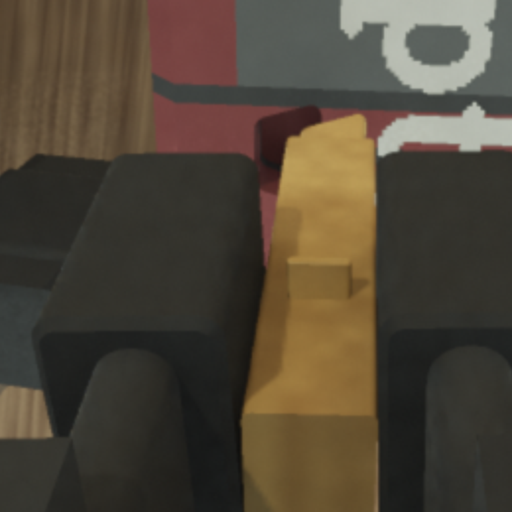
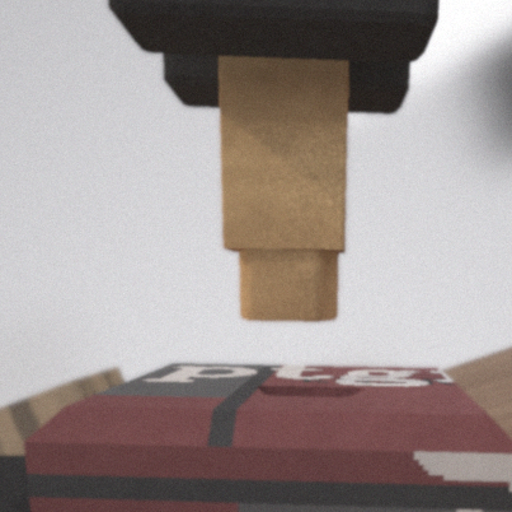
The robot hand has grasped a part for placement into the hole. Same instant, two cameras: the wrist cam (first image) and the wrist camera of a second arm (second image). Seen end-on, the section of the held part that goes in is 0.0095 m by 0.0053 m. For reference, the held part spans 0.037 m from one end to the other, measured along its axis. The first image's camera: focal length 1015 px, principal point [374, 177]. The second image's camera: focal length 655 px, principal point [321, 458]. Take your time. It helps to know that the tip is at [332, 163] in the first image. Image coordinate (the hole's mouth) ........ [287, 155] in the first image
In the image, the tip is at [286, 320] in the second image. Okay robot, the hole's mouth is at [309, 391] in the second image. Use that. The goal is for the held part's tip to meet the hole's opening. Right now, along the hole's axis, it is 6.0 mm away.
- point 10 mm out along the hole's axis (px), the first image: [278, 210]
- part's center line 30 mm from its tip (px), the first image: [316, 399]
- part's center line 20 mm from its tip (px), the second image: [286, 82]
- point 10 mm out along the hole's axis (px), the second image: [310, 275]
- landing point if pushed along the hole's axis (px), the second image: [286, 384]
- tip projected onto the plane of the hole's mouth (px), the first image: [334, 132]

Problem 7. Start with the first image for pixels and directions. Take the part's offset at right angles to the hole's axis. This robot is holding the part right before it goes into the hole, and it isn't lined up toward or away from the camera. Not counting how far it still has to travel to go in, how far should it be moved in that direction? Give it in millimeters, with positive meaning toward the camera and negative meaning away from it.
-2.8 mm

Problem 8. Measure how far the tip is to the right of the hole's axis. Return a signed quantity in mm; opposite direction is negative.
3.9

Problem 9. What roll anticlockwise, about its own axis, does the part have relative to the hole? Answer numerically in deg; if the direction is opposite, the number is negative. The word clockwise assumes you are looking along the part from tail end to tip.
1

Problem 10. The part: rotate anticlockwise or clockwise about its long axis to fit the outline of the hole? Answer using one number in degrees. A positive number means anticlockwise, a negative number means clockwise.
-1

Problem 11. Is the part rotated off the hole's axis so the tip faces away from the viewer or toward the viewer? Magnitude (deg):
0°
